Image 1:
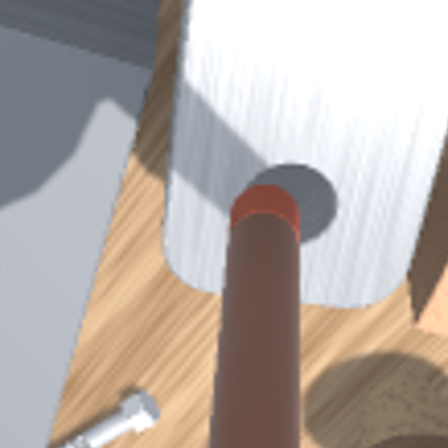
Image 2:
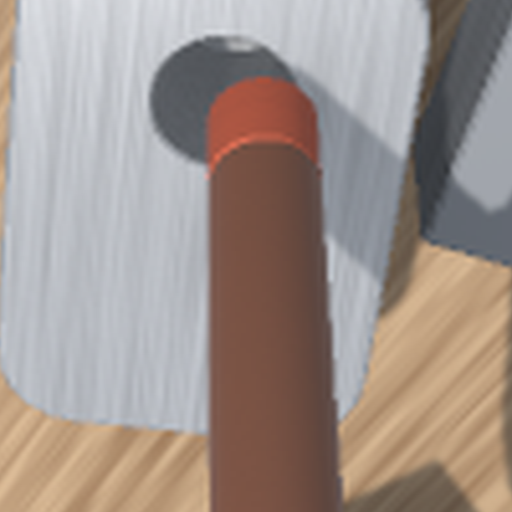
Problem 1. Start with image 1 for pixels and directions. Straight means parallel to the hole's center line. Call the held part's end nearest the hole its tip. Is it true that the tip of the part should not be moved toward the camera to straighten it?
No

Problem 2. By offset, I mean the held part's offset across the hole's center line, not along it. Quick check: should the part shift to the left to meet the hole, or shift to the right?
It should shift to the right.
